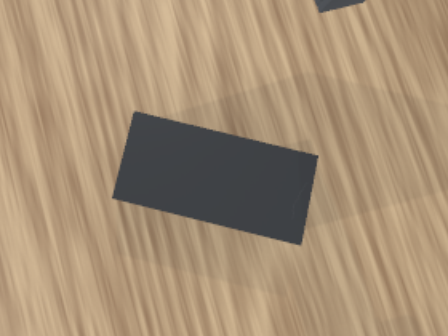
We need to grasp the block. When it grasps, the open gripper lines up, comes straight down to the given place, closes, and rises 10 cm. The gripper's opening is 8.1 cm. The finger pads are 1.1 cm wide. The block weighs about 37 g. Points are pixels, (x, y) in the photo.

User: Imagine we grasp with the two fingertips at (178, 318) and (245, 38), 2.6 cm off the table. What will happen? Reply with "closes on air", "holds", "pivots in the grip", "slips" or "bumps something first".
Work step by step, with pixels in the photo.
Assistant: Way in: clear.
The fingers overlap it by 0.5 cm from their tips.
Width at the pads: 2.4 cm
Once gripped, the pads press on it head-on.
Weight: about 37 g
Center of mass: (209, 178), 0.1 cm horizontally from the middle of where it's gripped
The pads can hold that.
Answer: holds
